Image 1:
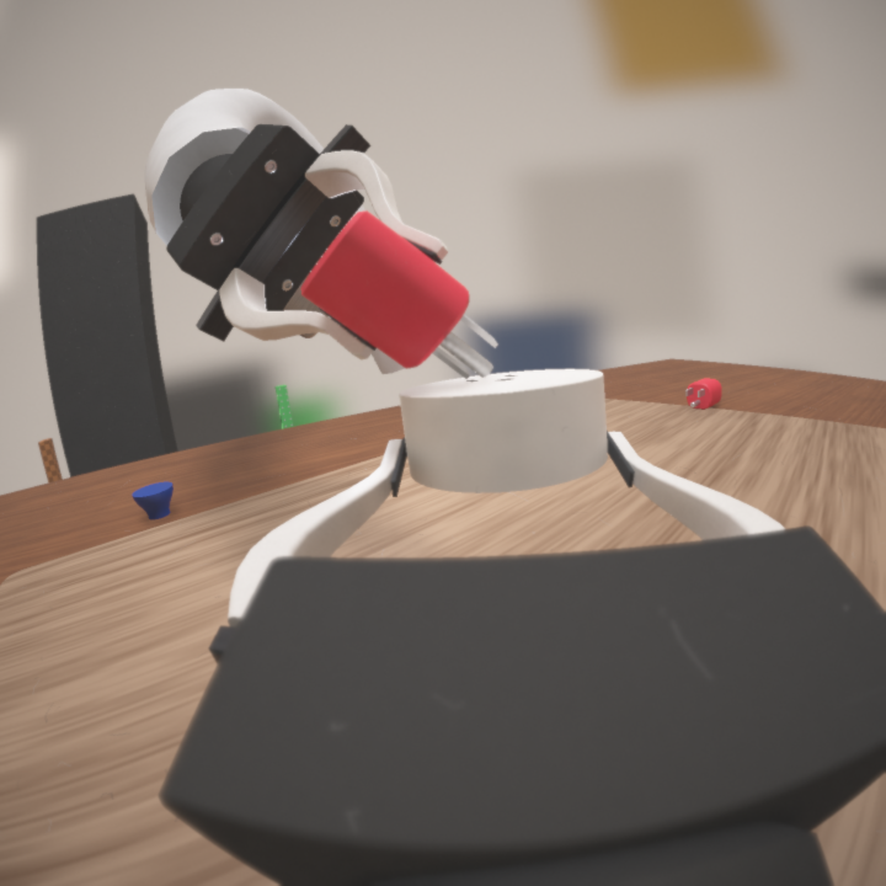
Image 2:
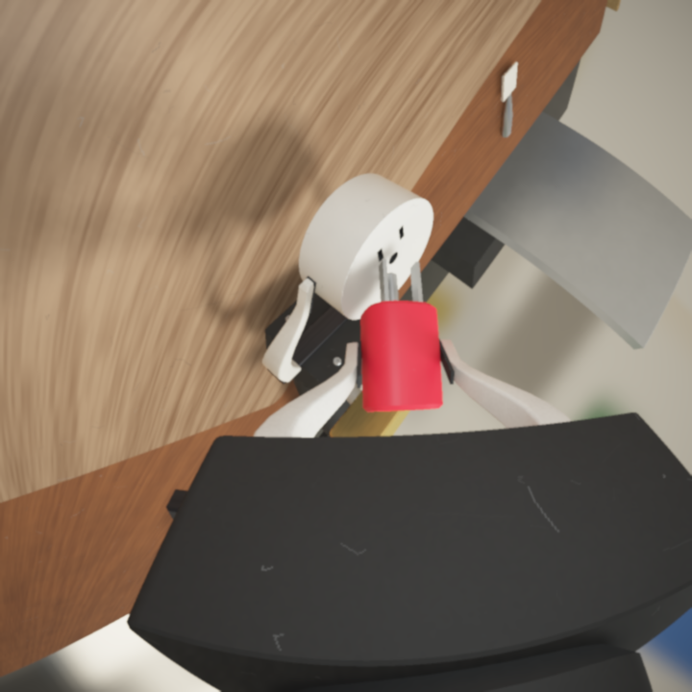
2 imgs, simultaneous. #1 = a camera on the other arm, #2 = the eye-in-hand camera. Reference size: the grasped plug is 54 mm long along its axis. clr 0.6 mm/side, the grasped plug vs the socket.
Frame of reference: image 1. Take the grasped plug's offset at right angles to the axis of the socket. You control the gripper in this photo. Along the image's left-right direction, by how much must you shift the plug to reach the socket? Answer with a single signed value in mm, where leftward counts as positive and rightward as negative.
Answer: -3.5 mm

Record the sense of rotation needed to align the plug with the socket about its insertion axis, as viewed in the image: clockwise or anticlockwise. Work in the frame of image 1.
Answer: anticlockwise

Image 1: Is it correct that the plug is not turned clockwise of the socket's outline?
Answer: No

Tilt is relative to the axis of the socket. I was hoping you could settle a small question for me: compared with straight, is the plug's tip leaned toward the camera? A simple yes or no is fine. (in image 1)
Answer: No

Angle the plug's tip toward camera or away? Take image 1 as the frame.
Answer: toward

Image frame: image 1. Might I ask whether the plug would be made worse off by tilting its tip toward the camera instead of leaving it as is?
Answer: No

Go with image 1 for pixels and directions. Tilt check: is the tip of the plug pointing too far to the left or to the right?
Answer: right

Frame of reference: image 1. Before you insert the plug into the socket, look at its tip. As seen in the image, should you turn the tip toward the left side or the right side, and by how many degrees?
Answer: The left side, 41 degrees

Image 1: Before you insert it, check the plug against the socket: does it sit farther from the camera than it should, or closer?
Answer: Closer
